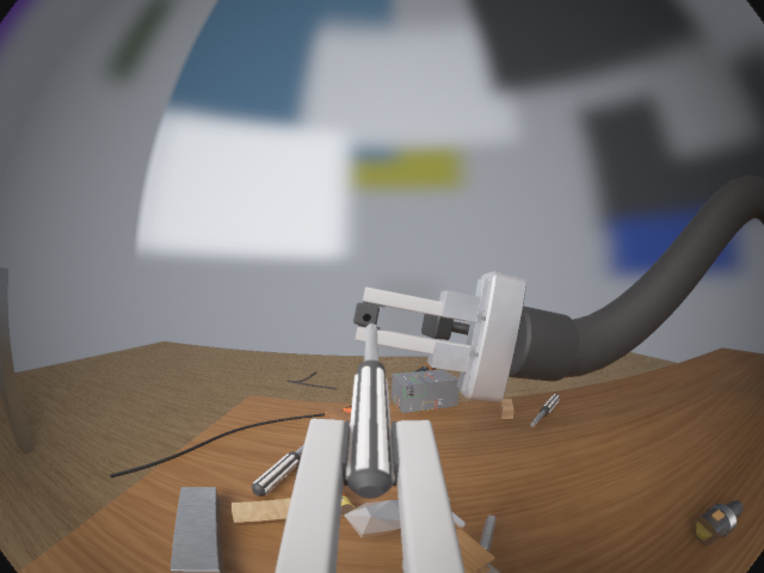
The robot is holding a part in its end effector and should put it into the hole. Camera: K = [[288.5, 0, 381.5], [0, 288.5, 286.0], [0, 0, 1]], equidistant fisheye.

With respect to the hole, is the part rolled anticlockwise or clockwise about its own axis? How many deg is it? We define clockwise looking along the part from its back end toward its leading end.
Hard to tell from this view: somewhere between 25° clockwise and 8° anticlockwise. A closer look or another angle would help.

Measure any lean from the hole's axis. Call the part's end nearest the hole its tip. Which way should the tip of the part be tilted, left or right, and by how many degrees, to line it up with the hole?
Left, 2 degrees

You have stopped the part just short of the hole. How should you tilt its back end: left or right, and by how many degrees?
Right, 2°

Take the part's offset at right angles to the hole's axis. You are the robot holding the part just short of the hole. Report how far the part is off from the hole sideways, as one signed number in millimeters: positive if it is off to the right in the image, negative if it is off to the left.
+2.1 mm

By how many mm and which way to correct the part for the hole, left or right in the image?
2.1 mm left

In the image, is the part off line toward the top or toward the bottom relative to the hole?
Toward the bottom

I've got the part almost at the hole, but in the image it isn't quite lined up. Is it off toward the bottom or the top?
bottom

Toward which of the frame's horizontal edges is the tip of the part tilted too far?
Toward the top edge
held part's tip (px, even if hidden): (371, 328)
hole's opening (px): (367, 318)
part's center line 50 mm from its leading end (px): (371, 370)
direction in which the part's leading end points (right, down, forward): [-0.02, -0.30, 0.95]
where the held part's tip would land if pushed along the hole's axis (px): (369, 320)
